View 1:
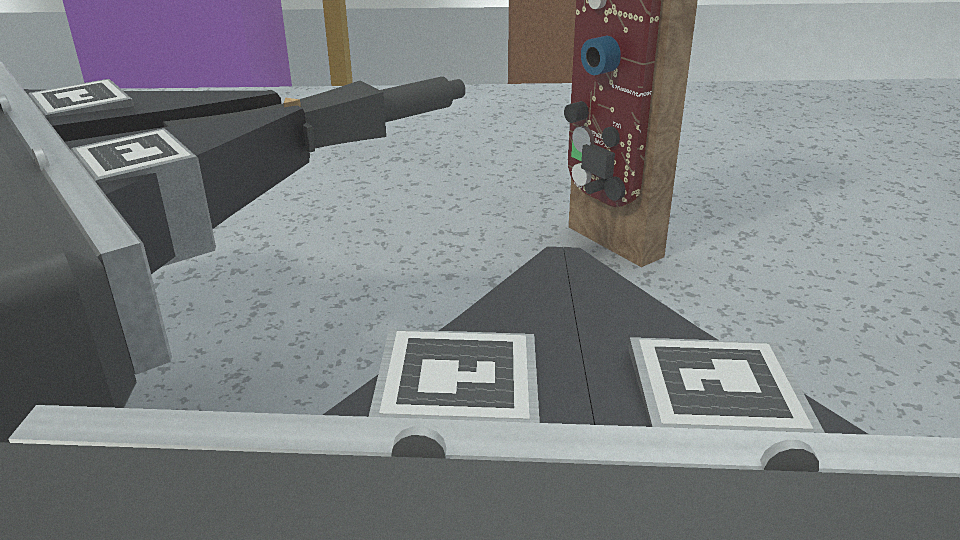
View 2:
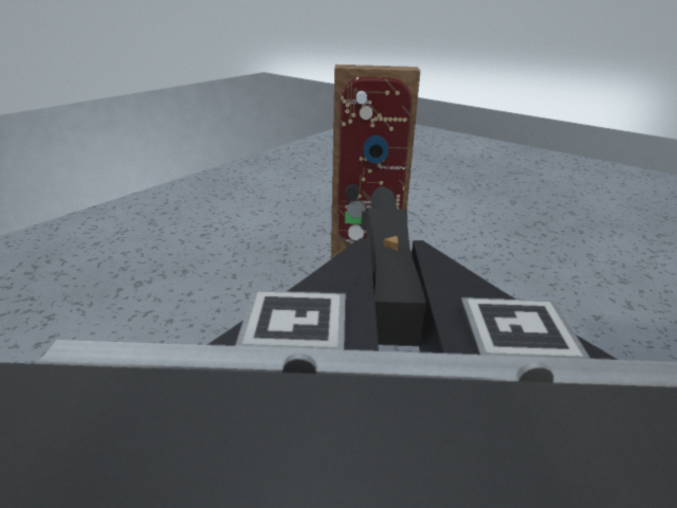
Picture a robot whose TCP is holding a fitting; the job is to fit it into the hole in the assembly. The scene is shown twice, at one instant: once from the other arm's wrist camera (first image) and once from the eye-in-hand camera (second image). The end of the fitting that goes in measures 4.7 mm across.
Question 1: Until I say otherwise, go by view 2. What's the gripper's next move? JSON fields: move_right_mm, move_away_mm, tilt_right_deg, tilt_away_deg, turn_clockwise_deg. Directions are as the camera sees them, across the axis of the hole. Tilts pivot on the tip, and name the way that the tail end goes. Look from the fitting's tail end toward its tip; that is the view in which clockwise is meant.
{"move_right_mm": -0.1, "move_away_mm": 0.0, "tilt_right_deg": 0, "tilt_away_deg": 0, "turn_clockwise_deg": 0}
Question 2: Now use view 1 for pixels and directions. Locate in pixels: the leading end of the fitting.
[460, 88]
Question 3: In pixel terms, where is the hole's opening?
[592, 57]
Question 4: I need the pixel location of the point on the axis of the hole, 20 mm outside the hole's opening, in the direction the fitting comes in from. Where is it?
[537, 70]
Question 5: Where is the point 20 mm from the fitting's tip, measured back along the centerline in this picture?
[390, 104]
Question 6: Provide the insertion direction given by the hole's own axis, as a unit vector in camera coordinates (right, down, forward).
[0.80, -0.31, 0.51]
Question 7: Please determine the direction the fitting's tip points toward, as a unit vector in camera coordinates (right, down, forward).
[0.80, -0.31, 0.51]
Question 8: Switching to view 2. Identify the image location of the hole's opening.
[376, 151]
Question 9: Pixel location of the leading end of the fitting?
[381, 193]
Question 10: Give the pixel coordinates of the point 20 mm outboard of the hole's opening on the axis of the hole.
[378, 167]
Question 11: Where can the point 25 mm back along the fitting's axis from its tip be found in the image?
[386, 226]
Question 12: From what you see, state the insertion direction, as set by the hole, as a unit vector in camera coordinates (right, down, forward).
[0.03, -0.48, 0.88]
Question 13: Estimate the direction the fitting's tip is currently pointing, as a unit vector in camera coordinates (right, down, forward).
[0.03, -0.48, 0.88]
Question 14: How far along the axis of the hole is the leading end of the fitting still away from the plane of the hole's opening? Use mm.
45 mm
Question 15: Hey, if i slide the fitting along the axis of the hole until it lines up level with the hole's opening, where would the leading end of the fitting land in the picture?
[376, 151]
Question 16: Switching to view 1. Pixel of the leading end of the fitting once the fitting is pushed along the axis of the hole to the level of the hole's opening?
[593, 57]
